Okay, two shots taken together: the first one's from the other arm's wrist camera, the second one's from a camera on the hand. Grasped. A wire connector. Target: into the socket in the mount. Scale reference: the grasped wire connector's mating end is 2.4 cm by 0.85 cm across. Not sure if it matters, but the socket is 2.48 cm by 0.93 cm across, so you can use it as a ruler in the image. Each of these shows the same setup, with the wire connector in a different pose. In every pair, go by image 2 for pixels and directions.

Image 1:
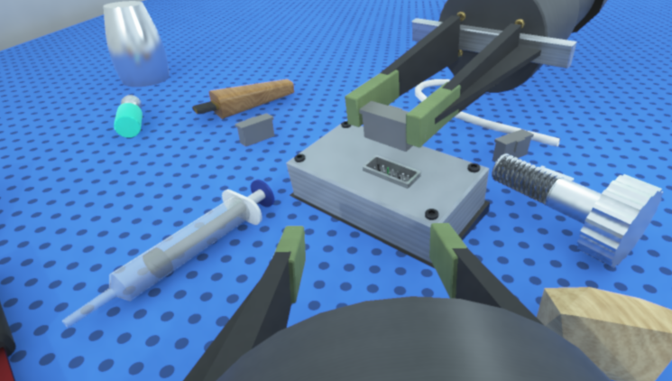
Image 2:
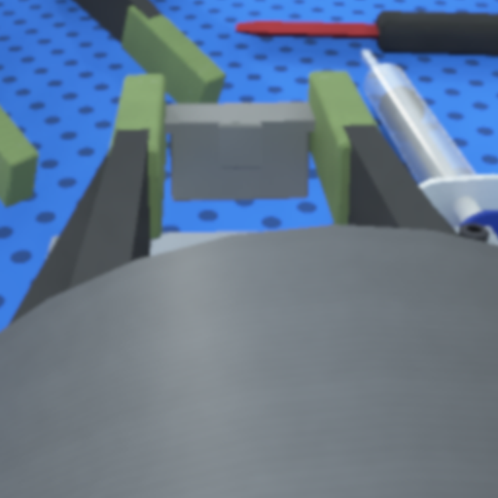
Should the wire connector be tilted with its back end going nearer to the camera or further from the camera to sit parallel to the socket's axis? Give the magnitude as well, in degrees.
0 deg

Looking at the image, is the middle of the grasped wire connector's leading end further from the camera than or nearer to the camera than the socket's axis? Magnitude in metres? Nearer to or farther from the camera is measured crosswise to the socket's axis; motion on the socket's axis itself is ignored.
0.0000 m
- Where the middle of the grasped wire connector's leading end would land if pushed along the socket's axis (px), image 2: (239, 272)

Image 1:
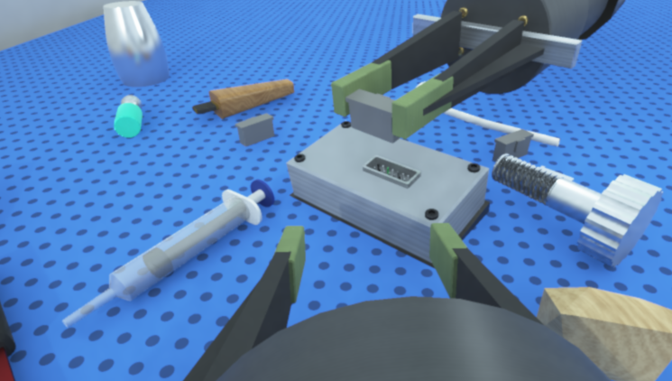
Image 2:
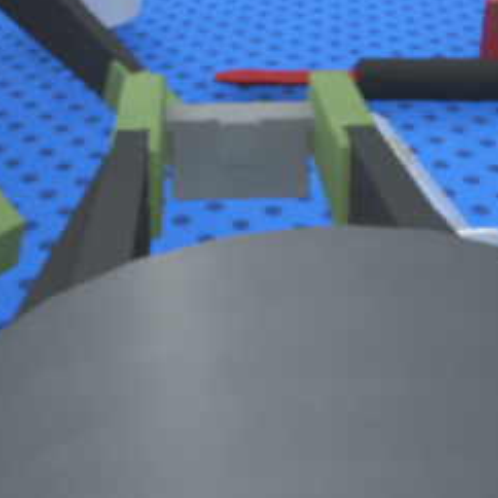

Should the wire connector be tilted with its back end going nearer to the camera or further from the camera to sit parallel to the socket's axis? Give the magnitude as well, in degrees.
0 deg

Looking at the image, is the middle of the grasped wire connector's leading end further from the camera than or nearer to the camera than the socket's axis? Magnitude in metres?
Further, 0.0081 m
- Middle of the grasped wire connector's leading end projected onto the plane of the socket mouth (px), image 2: (240, 319)

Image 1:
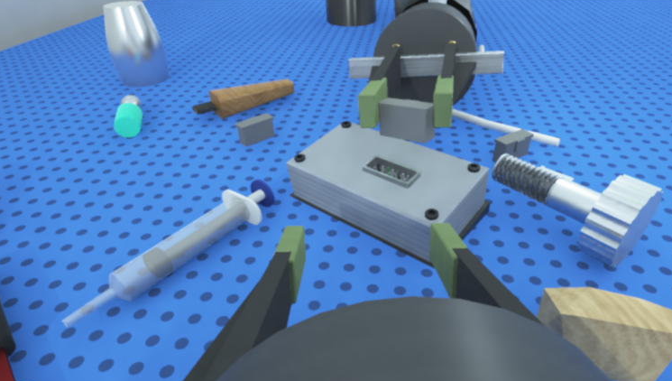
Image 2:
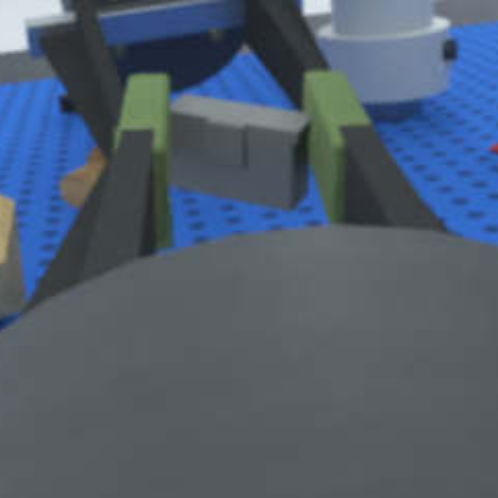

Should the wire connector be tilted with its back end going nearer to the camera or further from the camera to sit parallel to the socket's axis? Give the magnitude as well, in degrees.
Further, 13 deg

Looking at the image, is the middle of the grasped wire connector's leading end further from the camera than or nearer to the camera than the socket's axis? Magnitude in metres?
Further, 0.0042 m
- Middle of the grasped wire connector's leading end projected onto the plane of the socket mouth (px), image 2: (243, 311)
